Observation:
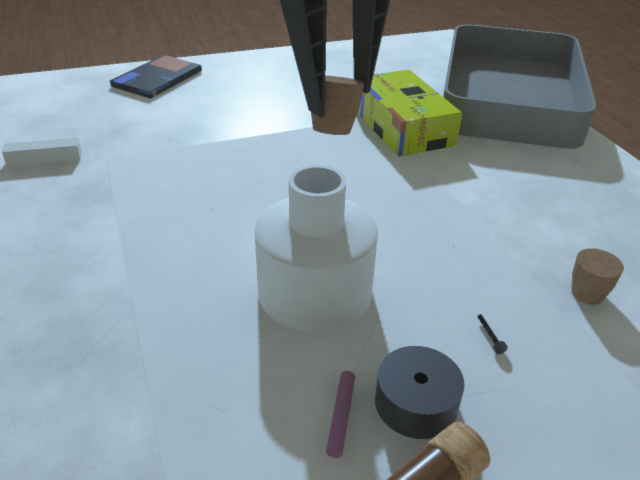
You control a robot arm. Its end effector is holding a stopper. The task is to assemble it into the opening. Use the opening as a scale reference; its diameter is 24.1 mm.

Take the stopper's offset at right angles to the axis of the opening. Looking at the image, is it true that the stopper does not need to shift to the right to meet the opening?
Yes
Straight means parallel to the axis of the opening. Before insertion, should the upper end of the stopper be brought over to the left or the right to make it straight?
left
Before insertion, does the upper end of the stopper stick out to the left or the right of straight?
right
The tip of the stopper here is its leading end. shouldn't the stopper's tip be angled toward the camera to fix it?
no
